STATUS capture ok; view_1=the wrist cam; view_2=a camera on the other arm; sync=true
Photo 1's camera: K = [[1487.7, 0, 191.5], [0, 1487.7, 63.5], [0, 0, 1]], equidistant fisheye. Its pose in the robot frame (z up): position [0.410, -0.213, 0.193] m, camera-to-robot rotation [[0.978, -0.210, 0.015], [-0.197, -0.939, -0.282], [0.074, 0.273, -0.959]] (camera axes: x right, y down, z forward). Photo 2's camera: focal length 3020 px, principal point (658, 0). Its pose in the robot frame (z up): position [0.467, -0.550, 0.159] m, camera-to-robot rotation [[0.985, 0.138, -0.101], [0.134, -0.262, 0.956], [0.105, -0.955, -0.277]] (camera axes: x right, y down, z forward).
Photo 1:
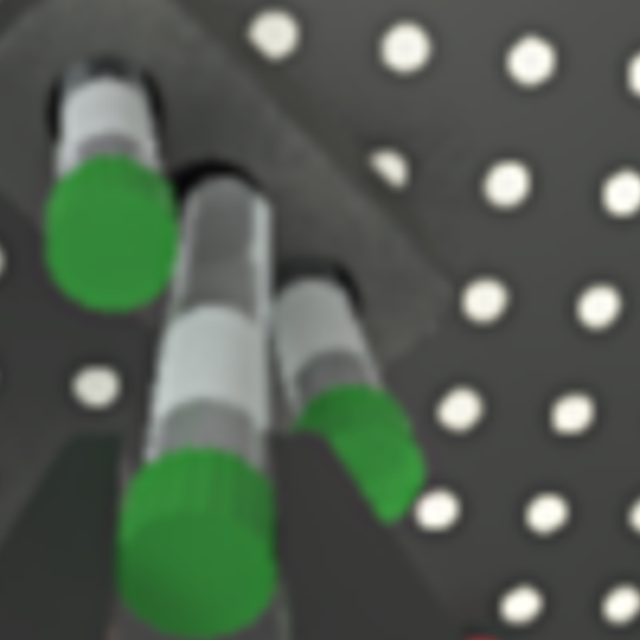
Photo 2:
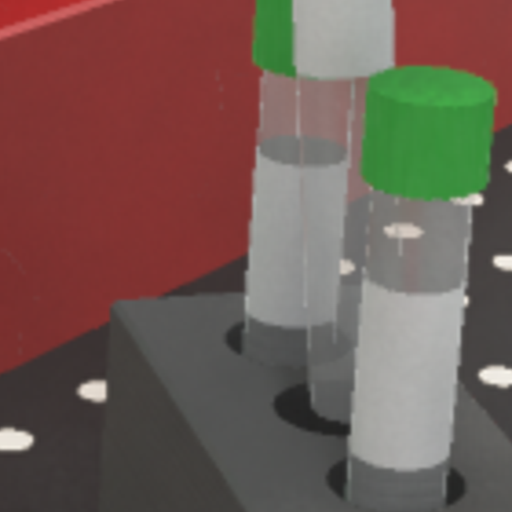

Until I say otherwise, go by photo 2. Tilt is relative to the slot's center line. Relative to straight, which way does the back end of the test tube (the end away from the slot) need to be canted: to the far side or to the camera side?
Camera side
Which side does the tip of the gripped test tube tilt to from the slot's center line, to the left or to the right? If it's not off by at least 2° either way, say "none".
Right
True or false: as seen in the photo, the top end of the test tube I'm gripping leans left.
True
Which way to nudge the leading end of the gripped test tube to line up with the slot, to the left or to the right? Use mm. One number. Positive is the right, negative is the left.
-1.8
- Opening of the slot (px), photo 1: (208, 212)
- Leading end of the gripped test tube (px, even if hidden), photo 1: (226, 214)
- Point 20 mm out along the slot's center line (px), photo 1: (224, 283)
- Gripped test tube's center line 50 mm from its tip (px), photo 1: (207, 432)
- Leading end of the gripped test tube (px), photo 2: (358, 406)
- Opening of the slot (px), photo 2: (340, 407)
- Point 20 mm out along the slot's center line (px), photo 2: (355, 219)
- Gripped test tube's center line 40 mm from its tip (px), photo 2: (342, 15)
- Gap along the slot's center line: 0.7 mm
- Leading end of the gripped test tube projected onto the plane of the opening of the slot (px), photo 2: (357, 412)
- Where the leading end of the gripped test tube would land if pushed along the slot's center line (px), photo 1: (225, 212)
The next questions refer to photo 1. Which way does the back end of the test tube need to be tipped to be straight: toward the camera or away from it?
The back end needs to be tipped away from the camera.
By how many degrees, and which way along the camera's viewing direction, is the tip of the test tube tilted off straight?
2° away from the camera
